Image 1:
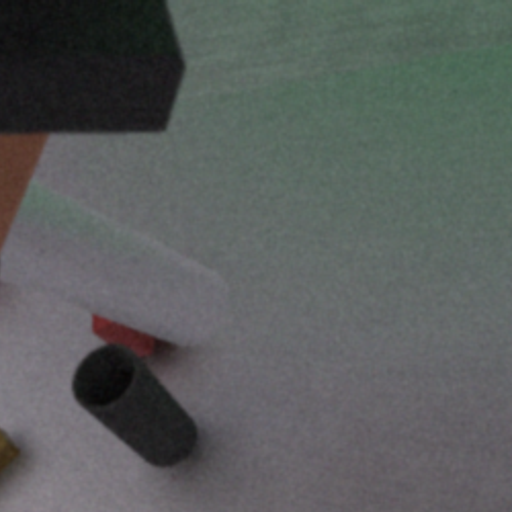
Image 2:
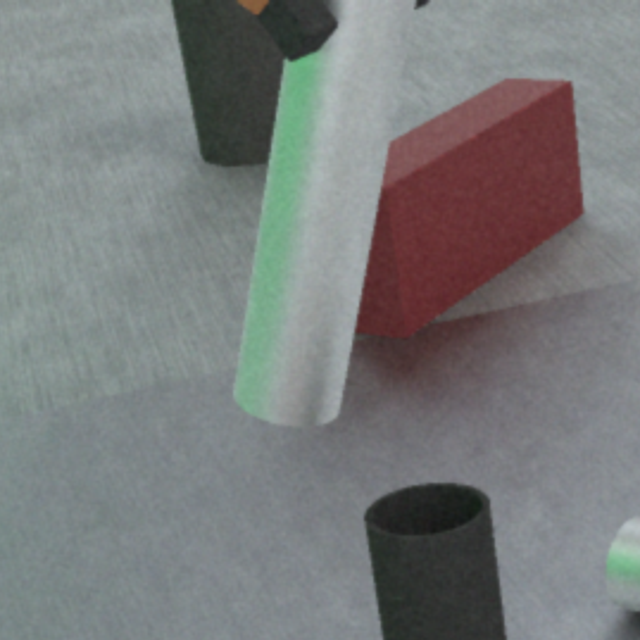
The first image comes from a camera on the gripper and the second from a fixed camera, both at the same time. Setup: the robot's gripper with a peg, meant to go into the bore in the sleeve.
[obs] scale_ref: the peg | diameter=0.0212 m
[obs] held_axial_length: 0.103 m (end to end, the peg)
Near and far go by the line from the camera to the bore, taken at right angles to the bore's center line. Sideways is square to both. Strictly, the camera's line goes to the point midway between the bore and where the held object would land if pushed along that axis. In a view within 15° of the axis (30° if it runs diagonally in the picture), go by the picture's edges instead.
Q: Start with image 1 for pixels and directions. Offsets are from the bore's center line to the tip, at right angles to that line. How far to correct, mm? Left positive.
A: 33 mm
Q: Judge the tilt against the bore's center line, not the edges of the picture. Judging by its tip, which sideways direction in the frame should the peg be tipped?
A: Left
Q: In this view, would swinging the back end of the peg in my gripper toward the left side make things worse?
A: Yes
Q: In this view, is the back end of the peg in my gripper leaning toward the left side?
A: Yes
